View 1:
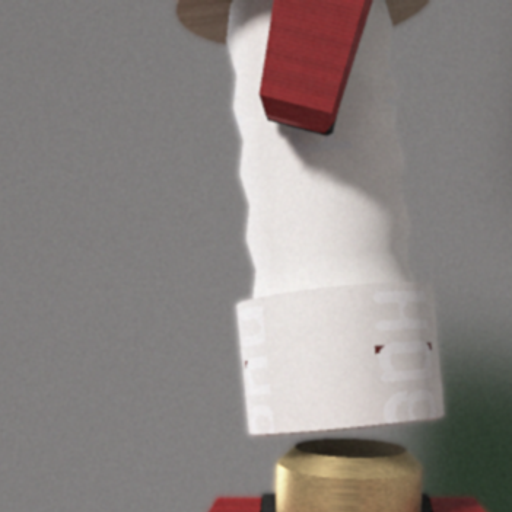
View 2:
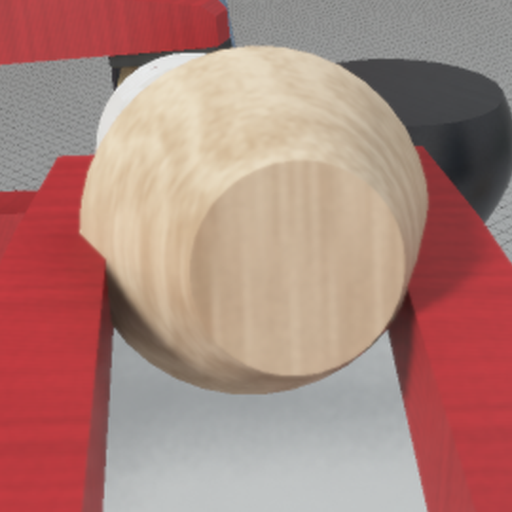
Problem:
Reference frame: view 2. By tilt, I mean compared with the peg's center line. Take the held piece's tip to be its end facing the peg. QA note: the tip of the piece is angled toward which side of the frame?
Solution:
Left
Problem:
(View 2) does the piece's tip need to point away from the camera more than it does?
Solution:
no
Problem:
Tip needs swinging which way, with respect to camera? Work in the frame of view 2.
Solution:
Toward the camera.
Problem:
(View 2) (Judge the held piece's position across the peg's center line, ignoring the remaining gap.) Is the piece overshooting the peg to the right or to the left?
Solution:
right
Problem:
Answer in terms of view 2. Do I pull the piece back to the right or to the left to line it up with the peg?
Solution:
left
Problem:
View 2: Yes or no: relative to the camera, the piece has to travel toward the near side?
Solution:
No
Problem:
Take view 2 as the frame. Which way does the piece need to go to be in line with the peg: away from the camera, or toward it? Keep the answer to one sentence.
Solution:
It needs to go away from the camera.
